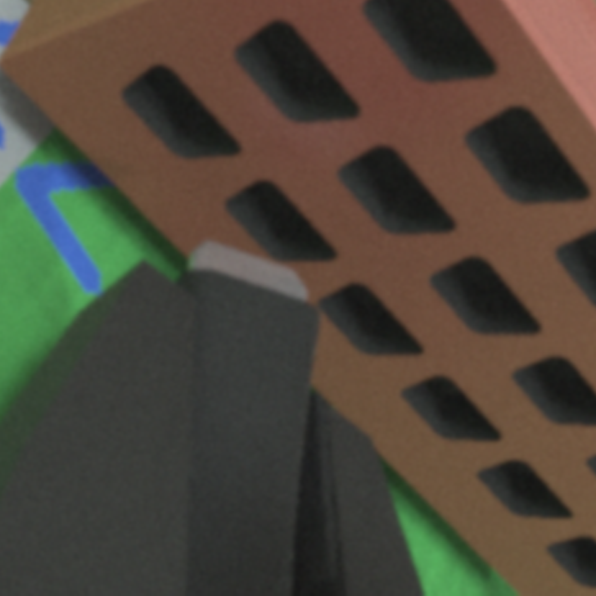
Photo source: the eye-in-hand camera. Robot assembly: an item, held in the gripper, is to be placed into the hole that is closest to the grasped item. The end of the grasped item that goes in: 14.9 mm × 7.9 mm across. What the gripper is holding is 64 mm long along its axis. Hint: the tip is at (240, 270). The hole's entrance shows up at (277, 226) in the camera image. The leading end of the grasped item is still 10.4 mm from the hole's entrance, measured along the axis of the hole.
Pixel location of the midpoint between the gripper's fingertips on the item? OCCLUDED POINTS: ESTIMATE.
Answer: (229, 369)
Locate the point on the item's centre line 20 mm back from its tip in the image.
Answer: (225, 421)
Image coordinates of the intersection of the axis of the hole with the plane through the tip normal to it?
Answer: (256, 294)
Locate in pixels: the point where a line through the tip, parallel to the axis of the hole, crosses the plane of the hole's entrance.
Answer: (262, 202)
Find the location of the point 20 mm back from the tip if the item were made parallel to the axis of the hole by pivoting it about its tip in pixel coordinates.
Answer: (191, 423)
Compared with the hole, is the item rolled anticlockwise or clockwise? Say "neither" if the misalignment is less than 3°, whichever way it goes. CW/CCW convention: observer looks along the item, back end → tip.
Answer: anticlockwise
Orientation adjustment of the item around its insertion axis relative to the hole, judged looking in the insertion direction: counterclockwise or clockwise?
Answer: clockwise
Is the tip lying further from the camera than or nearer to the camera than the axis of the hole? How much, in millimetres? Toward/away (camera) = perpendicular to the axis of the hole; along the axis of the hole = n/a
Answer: 3.7 mm nearer
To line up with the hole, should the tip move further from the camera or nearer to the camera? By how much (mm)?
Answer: 3.7 mm further
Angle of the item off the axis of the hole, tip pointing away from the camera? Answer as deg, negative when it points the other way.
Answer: +6.0
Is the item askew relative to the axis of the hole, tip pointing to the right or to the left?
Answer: left
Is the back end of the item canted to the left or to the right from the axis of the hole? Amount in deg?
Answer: 9.8° right
